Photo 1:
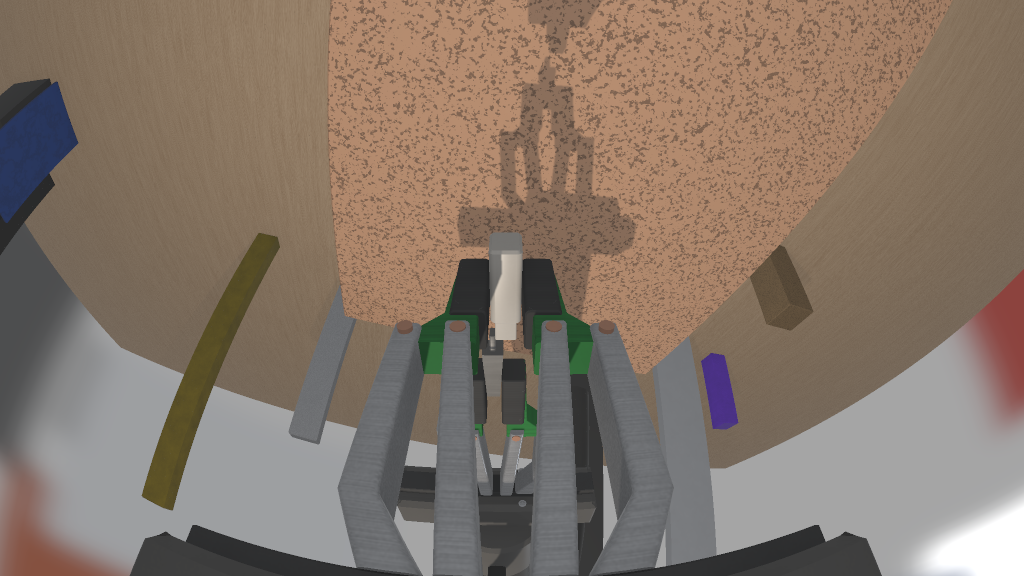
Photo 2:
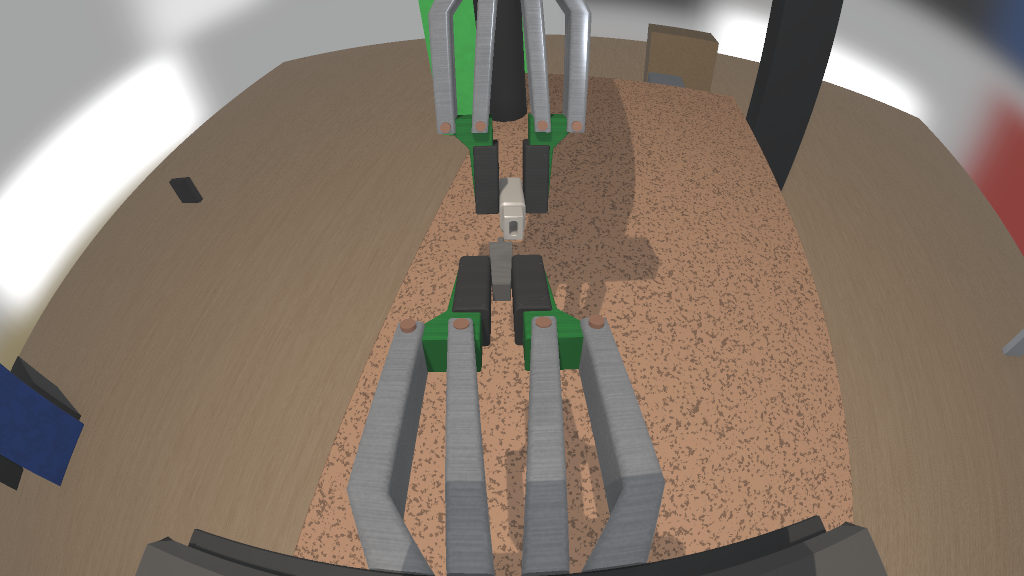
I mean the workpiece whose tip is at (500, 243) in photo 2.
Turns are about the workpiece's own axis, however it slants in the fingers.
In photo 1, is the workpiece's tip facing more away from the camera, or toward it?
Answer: toward
